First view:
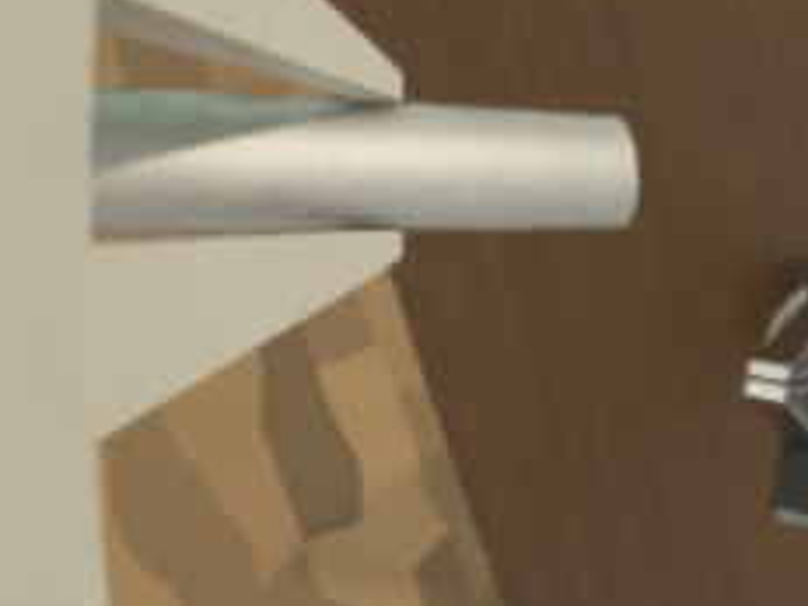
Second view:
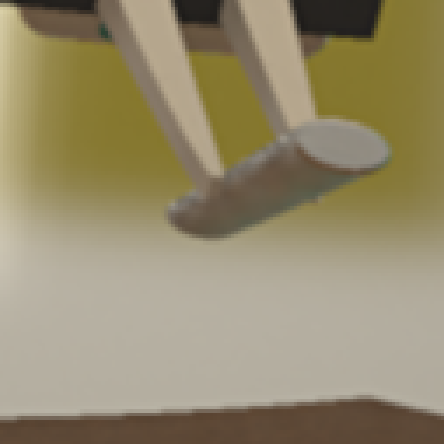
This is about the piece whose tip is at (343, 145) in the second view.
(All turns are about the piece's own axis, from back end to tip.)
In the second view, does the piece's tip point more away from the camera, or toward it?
Toward

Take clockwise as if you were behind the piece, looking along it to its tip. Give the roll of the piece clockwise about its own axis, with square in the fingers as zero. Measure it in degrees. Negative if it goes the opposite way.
-7

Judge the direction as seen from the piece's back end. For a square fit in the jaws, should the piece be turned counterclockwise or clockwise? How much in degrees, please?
Clockwise, 7 deg
